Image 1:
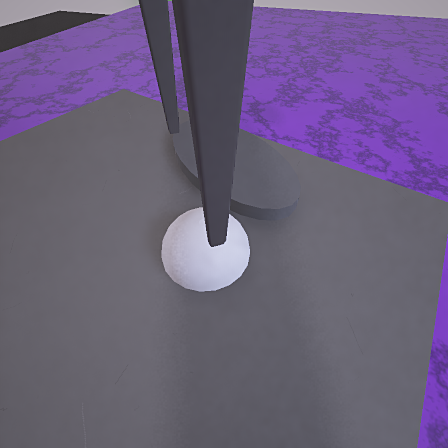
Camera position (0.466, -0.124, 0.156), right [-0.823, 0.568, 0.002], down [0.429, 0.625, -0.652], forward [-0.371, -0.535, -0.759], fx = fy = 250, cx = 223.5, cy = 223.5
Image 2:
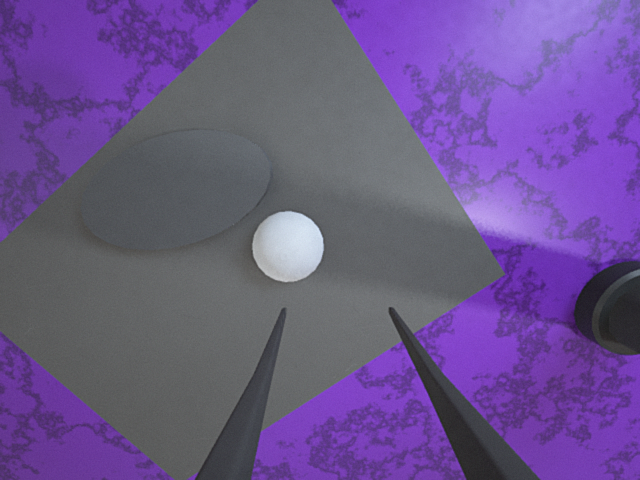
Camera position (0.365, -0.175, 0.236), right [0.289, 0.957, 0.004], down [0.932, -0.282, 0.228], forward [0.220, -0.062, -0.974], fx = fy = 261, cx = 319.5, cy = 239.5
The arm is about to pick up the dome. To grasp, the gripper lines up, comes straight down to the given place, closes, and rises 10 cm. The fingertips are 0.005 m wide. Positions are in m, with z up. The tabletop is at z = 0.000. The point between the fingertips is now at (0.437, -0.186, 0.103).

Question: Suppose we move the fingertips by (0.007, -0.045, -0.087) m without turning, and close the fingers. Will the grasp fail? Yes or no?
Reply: Yes

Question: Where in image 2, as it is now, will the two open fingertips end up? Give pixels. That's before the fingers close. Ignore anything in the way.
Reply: (253, 283) and (317, 282)

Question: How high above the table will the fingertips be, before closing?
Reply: 0.016 m

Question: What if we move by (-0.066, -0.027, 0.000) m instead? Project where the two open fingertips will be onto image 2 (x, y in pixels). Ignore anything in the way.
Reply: (196, 212) and (308, 211)

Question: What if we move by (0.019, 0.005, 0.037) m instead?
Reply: (300, 386) and (431, 385)

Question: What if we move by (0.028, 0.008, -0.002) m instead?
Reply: (314, 347) and (411, 346)

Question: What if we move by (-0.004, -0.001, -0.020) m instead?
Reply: (286, 290) and (376, 289)

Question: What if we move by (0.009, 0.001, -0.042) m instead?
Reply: (299, 292) and (378, 291)

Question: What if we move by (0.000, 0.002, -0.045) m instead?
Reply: (296, 279) and (375, 279)

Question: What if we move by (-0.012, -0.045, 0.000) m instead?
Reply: (202, 313) and (304, 312)

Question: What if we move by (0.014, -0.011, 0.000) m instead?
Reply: (275, 336) and (374, 335)
